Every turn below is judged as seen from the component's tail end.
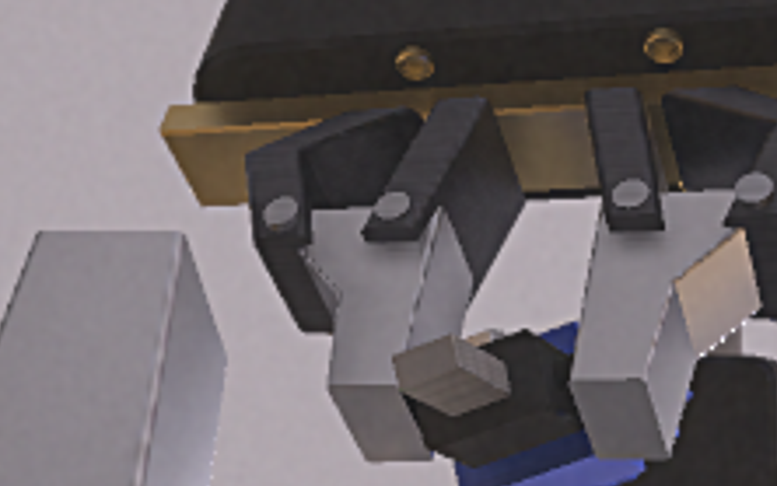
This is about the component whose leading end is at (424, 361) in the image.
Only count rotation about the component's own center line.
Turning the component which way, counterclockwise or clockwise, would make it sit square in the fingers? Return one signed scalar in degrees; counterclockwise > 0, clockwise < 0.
17
